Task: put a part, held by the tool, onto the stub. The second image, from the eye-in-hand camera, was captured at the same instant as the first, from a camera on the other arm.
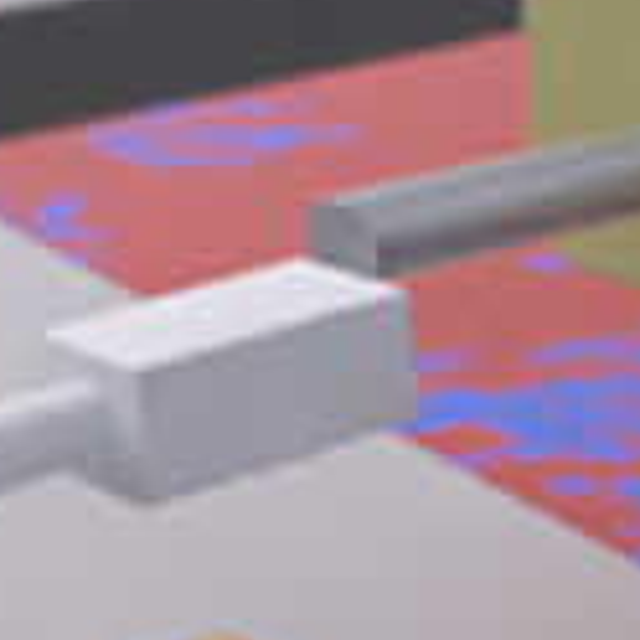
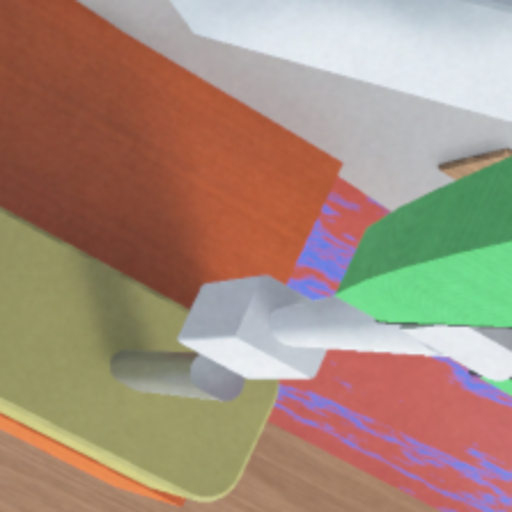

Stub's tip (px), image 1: (339, 242)
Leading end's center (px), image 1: (358, 338)
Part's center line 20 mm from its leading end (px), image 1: (146, 402)
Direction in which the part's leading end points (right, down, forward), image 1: [0.82, -0.15, 0.55]
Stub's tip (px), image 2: (217, 377)
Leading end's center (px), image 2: (226, 331)
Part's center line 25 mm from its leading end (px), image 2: (289, 326)
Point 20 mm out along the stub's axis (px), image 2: (264, 380)
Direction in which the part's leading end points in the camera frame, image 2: [-0.36, 0.08, 0.93]
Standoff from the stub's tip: 0.3 mm
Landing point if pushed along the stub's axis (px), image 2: (225, 331)
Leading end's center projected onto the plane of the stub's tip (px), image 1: (361, 337)
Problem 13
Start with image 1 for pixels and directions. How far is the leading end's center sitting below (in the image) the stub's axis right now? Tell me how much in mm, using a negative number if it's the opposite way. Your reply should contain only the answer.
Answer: 7.6
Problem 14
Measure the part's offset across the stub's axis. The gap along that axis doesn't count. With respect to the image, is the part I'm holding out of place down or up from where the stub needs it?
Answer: down
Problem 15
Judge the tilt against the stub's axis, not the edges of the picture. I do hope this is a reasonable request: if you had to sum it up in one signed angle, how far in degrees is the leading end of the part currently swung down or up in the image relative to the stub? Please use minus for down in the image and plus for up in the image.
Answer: +2°
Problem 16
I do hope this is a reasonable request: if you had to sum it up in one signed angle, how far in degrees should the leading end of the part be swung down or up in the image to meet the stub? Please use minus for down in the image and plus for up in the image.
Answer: -2°
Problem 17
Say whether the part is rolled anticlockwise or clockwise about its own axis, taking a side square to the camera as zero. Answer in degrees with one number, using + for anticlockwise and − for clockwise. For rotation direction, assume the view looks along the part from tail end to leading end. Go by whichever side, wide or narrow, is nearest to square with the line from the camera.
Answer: -21
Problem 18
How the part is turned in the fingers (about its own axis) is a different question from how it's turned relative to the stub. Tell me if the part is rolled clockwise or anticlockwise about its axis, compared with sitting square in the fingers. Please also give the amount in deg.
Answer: 0 deg
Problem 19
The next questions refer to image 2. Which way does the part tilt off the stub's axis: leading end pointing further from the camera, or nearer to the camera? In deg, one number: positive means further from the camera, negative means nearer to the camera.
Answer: -1
